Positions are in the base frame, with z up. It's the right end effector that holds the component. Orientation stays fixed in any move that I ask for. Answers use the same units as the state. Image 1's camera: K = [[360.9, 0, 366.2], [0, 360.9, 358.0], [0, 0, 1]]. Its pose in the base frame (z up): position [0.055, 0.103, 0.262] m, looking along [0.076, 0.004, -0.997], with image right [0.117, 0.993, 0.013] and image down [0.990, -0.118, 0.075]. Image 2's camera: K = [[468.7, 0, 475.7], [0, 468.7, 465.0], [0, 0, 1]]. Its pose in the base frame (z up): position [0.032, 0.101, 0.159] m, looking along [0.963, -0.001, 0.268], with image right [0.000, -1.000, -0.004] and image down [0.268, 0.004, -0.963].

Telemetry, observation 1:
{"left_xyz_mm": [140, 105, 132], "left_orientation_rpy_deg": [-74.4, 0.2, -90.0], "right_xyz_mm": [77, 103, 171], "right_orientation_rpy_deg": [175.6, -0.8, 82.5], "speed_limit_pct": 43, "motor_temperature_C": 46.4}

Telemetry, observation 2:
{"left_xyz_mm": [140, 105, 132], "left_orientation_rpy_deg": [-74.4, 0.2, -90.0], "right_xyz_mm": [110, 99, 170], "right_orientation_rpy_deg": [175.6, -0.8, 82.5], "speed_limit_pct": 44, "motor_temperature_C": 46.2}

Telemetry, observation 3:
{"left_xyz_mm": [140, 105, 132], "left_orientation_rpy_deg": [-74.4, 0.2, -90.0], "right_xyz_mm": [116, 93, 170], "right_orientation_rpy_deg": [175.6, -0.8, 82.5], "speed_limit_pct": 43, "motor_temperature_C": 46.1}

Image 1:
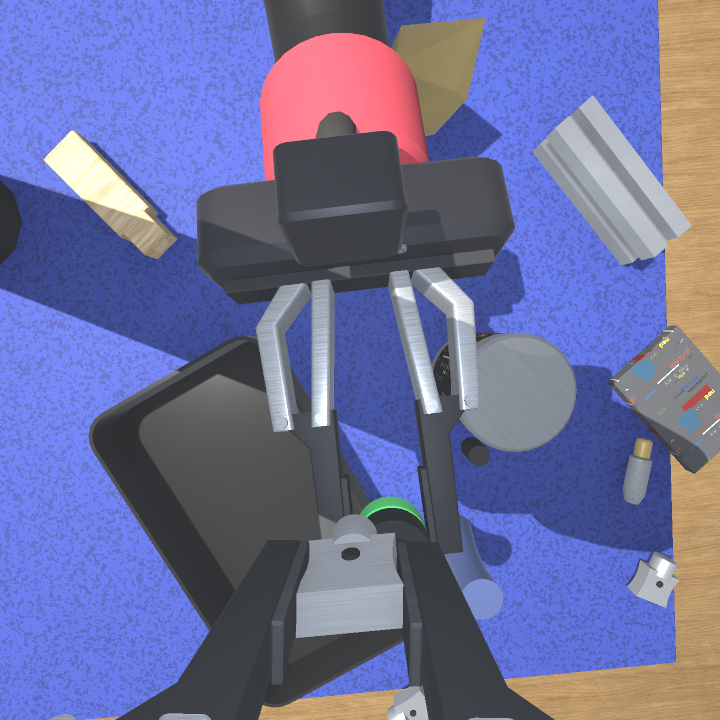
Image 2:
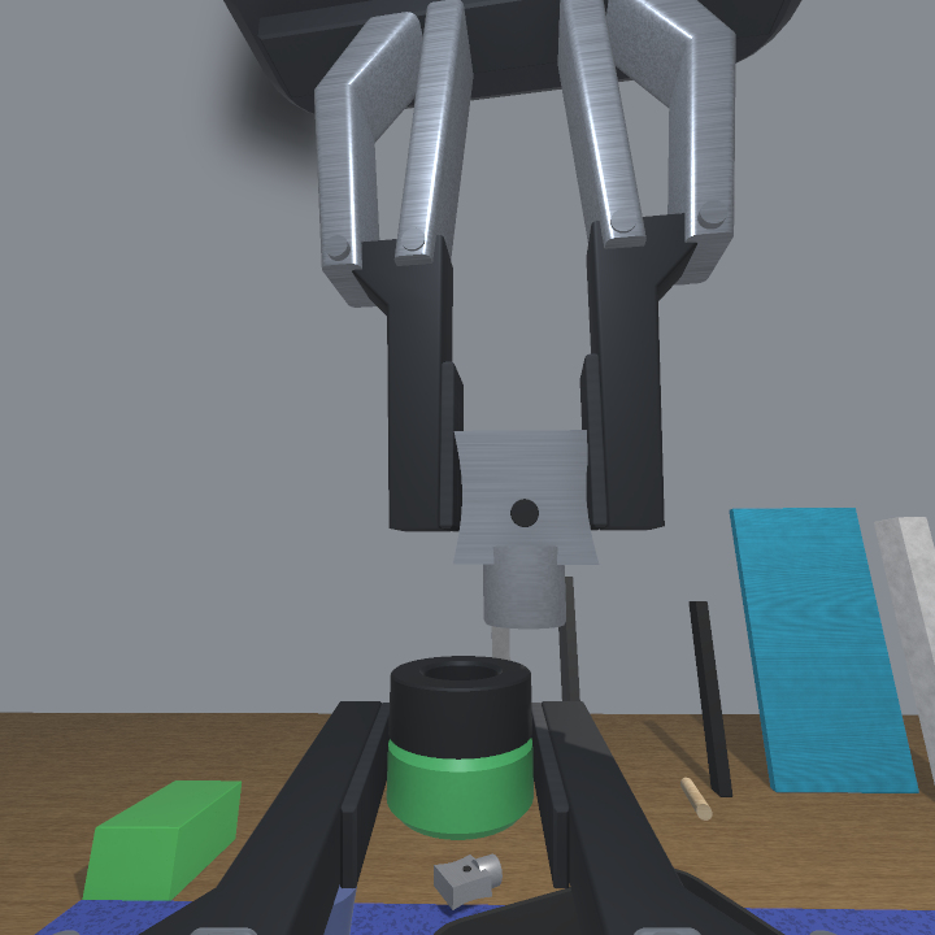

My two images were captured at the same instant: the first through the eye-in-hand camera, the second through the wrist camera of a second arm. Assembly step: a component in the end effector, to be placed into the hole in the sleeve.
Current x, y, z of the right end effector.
[116, 93, 170]
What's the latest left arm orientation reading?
[-74.4, 0.2, -90.0]
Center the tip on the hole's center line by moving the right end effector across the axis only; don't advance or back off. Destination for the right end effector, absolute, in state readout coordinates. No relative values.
[132, 104, 171]
